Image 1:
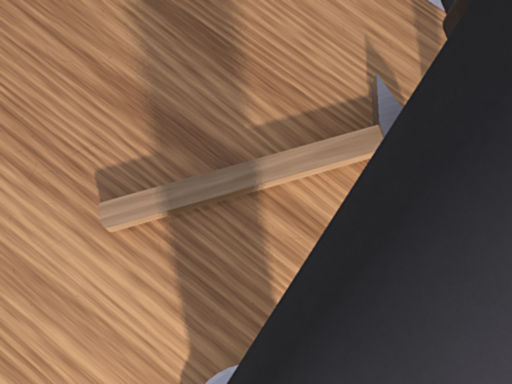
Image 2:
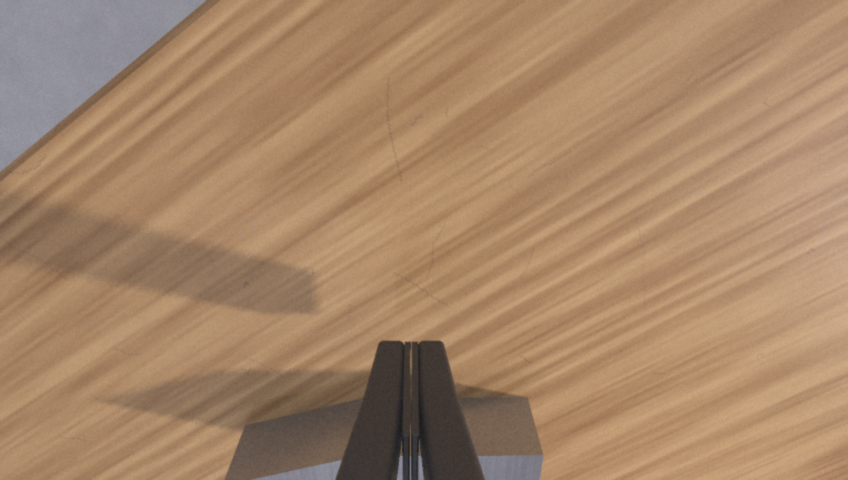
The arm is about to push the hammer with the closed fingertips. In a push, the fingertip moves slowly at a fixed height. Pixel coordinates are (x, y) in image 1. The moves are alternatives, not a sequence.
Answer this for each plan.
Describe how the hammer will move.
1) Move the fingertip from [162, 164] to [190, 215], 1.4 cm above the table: It slides, and turns counterclockwise by about 15° (seen from above).
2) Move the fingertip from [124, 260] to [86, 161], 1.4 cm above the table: It slides, and turns clockwise by about 15° (seen from above).
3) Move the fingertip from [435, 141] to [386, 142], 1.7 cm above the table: It slides along with almost no turn.
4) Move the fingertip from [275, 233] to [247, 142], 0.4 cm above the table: It slides, and turns clockwise by about 25° (seen from above).
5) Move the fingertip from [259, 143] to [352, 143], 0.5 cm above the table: It slides, and turns counterclockwise by about 20° (seen from above).
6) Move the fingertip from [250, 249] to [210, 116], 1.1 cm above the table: It slides, and turns clockwise by about 30° (seen from above).
